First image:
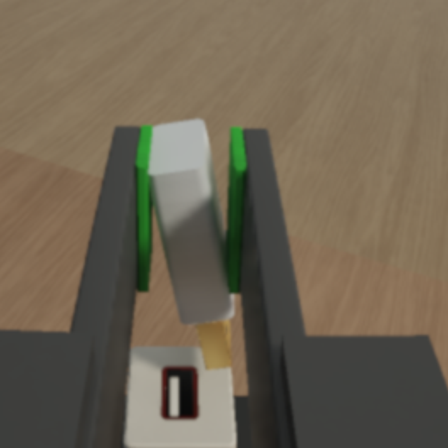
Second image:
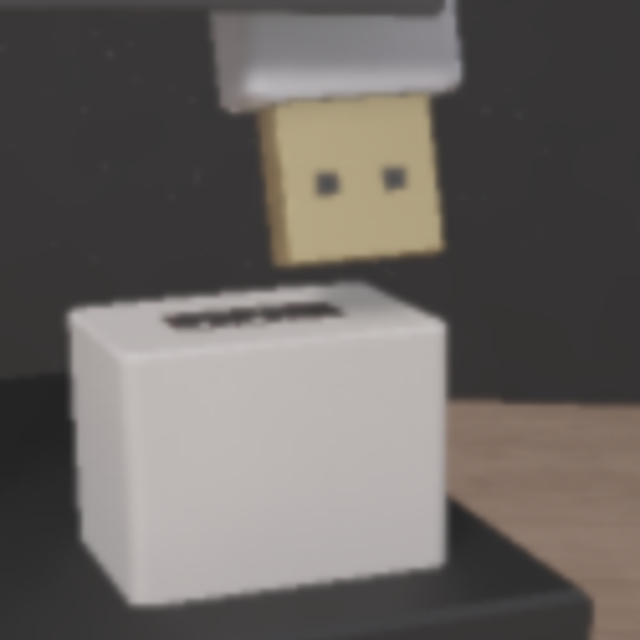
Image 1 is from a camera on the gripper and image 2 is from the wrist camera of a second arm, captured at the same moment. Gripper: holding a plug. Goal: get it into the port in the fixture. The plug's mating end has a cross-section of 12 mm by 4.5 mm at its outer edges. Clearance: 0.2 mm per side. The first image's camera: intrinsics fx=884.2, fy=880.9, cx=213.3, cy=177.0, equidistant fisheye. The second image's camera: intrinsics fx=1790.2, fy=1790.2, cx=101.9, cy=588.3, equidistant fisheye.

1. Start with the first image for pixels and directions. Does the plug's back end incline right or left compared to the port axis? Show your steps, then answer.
Tip at x=218, y=347
30 mm back along its center line: x=188, y=202
If it were straight, that would be at x=224, y=198
The difference has a component of 36.3 px left
At about 6.44 px/mm, that's 36.3 / 6.44 = 5.6 mm
Its back end leans asin(5.6 / 30) = 11° that way, so its tip points right
Final answer: Left
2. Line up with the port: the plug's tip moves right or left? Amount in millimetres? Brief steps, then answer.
Tip at x=218, y=347, port at x=179, y=392
Gap along the axis ≈ 5.1 mm
Pushed straight in, it lands at x=217, y=369
Its miss has a component of 36.9 px right
Scale that way ≈ 5.74 px/mm
Offset = 36.9 / 5.74 = 6.4 mm
Final answer: Left, 6.4 mm
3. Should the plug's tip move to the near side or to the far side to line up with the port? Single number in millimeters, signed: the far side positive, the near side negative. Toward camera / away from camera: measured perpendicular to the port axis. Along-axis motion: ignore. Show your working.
The first image: tip at x=218, y=347, port at x=179, y=392
The second image: tip at x=358, y=258, port at x=253, y=315
Let g be the gap along the axis, d the offset away from the first image's camera, and s the offset to the right in the first image
s ≈ 6.4 mm
In the first image it looks 8.0 mm out along the axis: 0.74 g + 0.68 d - 0.02 s = 8.0
In the second image it looks 8.0 mm across the axis (right is positive): 0.96 d + 0.28 s = 8.0
Solving: g = 5.0 mm, d = 6.5 mm
Final answer: -6.5
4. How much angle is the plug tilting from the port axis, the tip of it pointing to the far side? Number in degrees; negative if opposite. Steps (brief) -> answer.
If it were straight, the plug would be seen about 51° from end-on
It's seen about 50° from end-on
Its back end leans 51 - 50 = 1° to the near side, so its tip points to the far side
Final answer: +1
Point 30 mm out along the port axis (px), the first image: x=181, y=246
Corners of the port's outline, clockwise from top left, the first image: x=166, y=369, x=193, y=369, x=194, y=417, x=165, y=416
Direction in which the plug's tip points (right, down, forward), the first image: [0.16, 0.86, 0.49]
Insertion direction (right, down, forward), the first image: [-0.03, 0.88, 0.48]
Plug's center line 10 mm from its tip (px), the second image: x=344, y=125
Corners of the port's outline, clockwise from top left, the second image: x=168, y=317, x=316, y=303, x=338, y=314, x=185, y=329
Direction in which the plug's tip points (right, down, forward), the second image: [0.11, 0.98, 0.18]
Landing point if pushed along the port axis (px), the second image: x=359, y=325
